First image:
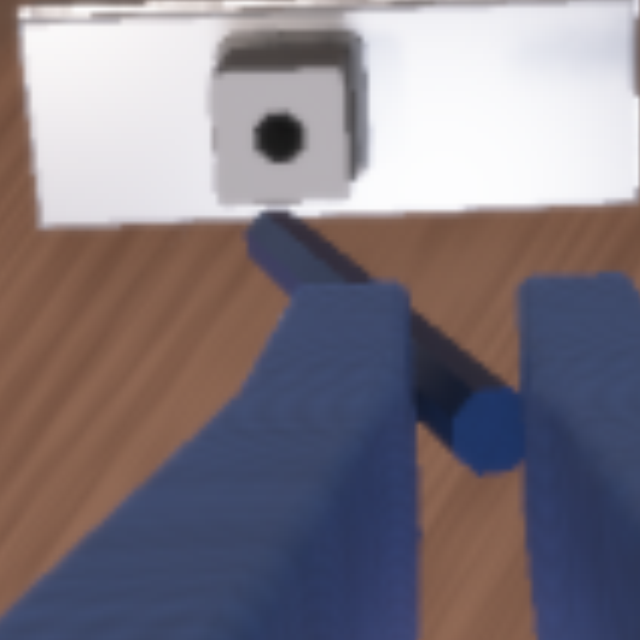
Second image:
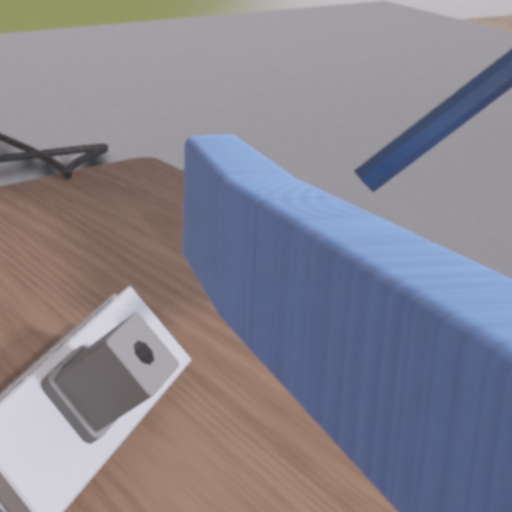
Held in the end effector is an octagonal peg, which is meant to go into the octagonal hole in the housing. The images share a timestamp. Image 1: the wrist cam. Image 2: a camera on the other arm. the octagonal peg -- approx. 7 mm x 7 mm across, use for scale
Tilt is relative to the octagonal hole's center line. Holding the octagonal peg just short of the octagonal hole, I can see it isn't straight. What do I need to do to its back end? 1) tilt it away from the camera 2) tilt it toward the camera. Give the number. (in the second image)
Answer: 2
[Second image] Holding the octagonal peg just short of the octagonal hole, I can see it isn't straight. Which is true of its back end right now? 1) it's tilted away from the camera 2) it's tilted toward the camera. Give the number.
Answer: 1
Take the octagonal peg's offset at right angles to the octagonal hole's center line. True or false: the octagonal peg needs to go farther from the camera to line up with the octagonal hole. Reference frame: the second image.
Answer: False
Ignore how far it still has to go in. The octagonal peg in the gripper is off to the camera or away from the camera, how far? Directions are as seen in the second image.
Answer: Away from the camera, 6.0 mm.
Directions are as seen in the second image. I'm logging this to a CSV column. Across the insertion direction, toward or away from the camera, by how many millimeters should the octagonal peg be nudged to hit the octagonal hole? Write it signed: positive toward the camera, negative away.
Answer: 6.0
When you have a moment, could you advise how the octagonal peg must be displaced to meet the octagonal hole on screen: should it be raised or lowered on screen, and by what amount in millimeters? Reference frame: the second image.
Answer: Lowered, 3.4 mm
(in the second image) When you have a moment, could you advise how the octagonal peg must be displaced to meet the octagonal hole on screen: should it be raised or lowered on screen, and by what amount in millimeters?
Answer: Lowered, 3.4 mm
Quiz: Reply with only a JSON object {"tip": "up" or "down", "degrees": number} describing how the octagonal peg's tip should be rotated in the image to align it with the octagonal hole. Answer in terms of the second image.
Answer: {"tip": "up", "degrees": 2}
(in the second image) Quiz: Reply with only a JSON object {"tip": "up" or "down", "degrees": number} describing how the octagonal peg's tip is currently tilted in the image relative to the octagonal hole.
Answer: {"tip": "down", "degrees": 2}
